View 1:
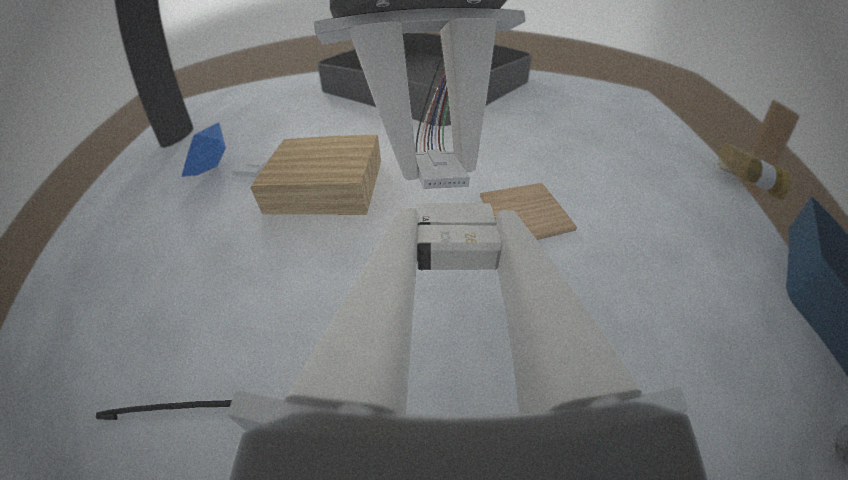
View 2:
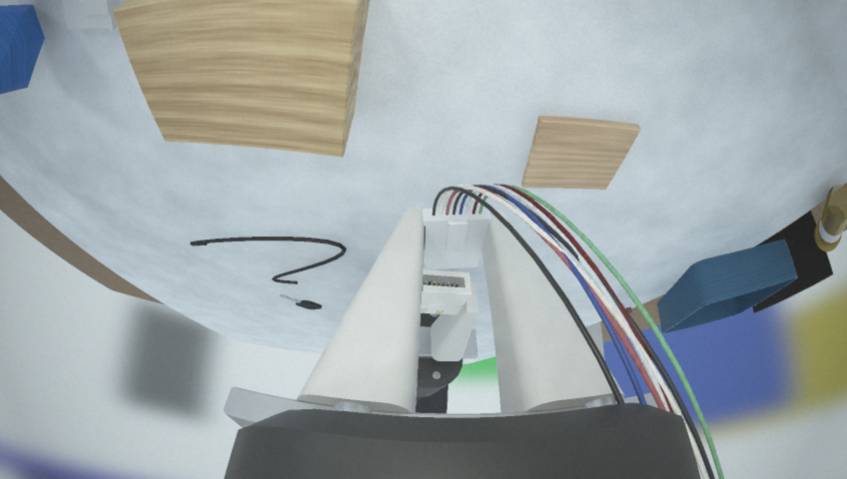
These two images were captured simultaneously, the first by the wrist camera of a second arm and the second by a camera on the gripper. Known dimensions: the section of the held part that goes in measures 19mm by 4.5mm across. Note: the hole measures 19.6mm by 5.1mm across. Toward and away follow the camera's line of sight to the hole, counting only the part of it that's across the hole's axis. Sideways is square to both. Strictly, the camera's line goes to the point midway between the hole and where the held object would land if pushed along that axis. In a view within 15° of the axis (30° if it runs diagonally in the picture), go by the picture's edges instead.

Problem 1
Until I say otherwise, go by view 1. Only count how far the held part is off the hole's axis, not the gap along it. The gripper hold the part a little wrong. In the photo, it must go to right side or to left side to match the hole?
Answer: Right side
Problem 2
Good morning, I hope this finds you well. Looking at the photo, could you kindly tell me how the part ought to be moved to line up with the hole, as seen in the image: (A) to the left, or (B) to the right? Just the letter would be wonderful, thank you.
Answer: B
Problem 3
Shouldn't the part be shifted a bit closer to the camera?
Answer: No
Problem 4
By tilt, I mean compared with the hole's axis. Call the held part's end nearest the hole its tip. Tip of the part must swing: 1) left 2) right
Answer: 1
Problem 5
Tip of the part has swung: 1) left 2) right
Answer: 2
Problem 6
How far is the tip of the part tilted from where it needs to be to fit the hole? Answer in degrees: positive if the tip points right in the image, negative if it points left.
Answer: +11°
